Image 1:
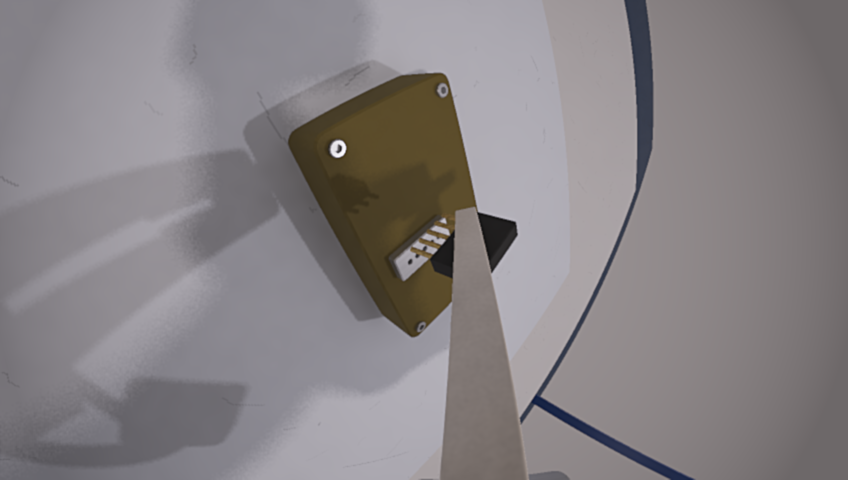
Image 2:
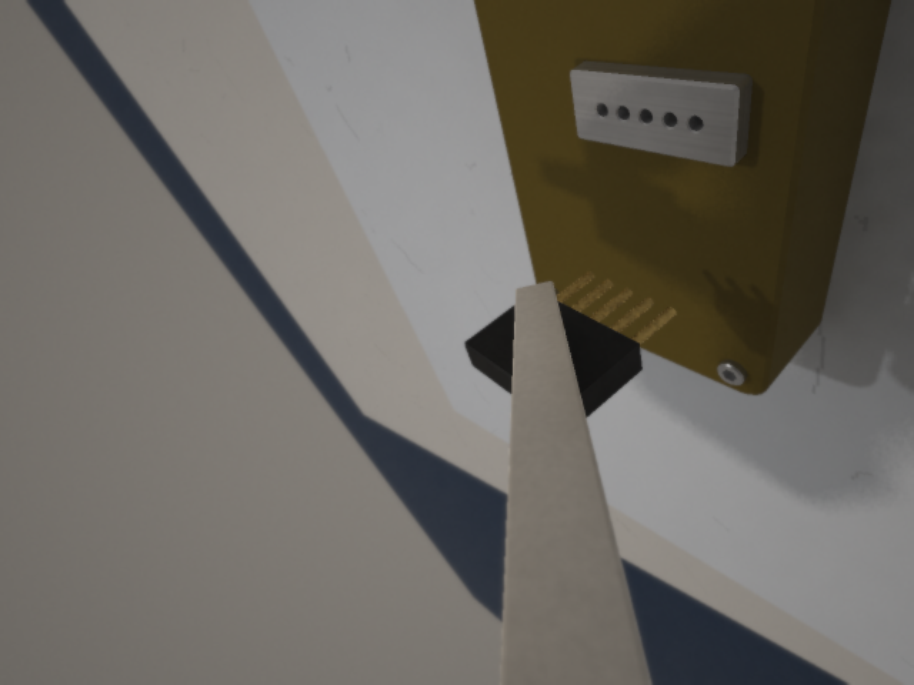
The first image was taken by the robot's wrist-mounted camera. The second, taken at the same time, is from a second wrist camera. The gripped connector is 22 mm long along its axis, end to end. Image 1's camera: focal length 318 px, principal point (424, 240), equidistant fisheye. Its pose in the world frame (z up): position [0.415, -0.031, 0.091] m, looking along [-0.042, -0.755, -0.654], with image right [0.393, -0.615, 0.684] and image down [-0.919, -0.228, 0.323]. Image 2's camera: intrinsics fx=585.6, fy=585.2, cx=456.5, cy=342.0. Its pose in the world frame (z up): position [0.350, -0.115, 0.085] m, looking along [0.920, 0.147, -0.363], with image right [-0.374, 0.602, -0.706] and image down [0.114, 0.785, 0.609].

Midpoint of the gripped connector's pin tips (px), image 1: (428, 231)
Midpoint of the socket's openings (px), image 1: (425, 248)
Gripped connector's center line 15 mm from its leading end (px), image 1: (475, 246)
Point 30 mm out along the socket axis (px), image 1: (498, 285)
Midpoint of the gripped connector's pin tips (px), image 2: (628, 292)
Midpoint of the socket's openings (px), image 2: (645, 117)
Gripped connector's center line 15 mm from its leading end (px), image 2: (549, 355)
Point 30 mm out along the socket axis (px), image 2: (487, 242)
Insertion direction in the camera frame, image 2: [0.71, -0.61, 0.36]
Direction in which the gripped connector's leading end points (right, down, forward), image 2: [0.77, -0.57, 0.29]
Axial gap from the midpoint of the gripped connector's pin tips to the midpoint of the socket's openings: 13.4 mm
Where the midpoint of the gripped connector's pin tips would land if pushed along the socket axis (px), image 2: (684, 238)
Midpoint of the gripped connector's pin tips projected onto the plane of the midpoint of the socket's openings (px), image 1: (396, 217)
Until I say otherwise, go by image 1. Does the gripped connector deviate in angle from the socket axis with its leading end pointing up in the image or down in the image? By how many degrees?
5 deg down
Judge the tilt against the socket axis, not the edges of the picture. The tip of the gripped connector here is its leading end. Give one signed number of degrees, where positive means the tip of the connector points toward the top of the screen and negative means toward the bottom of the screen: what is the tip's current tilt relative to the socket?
-5
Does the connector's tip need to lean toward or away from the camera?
It needs to lean away from the camera.
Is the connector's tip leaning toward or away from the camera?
It's leaning toward the camera.
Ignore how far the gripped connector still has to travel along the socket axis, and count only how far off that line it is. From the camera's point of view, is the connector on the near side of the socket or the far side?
The near side.
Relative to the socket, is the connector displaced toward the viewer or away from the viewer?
Toward the viewer
